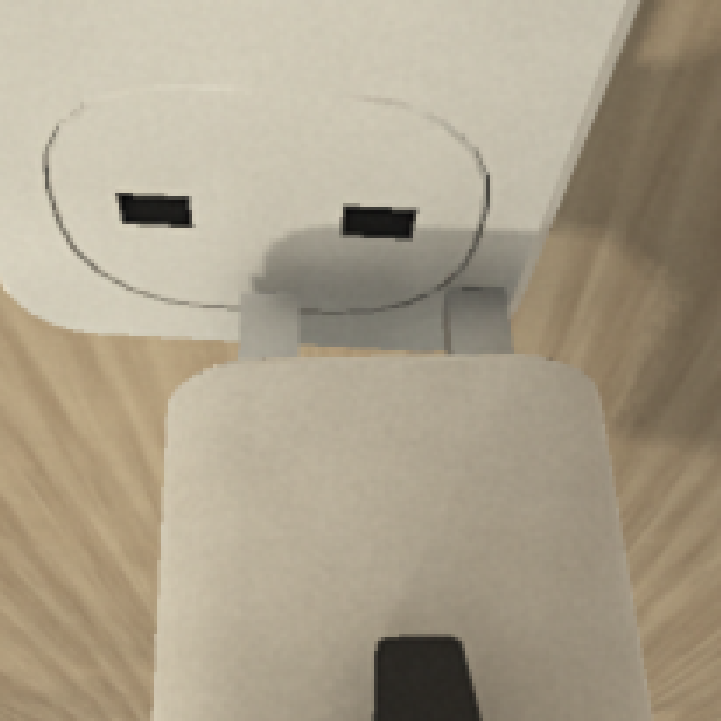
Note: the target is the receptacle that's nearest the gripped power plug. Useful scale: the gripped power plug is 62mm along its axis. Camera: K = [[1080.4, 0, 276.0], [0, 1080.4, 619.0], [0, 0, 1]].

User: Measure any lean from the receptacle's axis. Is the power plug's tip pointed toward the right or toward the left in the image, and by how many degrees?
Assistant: Toward the left, 4°

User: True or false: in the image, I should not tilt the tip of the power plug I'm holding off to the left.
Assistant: True

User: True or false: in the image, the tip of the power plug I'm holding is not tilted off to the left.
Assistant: False

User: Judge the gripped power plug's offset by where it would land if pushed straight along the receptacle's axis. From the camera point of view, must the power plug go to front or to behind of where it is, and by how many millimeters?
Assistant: To front, 11 mm

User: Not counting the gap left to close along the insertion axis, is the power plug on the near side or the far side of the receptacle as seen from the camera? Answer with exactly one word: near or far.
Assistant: far

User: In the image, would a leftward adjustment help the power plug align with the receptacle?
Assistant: Yes

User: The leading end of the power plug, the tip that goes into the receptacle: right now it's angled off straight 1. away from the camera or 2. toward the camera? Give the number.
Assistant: 1
